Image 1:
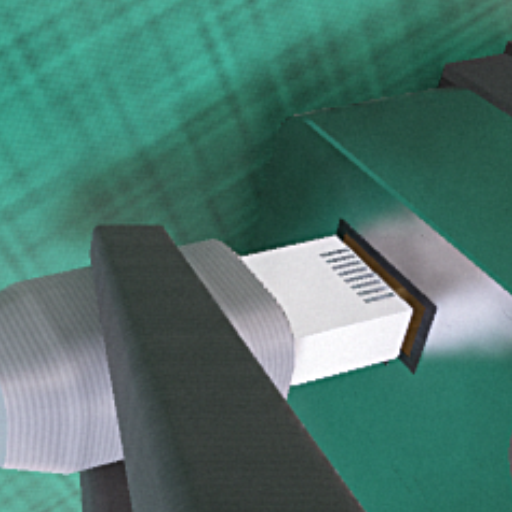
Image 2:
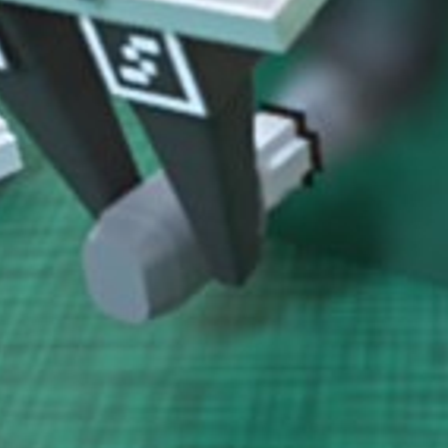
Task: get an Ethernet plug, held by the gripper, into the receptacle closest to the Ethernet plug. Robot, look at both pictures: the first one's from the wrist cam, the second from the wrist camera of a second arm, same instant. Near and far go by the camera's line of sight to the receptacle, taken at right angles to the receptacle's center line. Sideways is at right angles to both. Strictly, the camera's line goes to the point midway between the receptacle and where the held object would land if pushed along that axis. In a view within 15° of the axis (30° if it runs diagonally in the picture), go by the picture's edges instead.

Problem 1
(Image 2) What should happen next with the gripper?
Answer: It's lined up and straight, so guide it straight in.

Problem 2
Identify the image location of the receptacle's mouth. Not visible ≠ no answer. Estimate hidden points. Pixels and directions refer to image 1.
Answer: [376, 292]

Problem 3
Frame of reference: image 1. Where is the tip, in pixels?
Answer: [367, 294]

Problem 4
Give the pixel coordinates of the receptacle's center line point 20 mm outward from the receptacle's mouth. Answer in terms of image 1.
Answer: [210, 333]

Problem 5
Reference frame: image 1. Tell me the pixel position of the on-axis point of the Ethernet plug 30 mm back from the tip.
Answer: [110, 357]

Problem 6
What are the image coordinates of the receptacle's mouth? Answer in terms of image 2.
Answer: [285, 144]

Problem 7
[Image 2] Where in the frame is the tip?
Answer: [281, 147]

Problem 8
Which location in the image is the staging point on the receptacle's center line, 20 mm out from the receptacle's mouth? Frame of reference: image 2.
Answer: [214, 201]

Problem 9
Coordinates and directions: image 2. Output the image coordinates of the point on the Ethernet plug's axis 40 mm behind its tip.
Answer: [130, 269]

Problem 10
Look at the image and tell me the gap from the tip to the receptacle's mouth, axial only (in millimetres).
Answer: 1.1 mm

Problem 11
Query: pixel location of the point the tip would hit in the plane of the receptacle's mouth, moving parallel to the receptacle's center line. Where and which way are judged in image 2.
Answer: [285, 144]

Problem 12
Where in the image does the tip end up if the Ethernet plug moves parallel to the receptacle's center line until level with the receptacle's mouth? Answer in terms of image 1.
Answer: [376, 291]
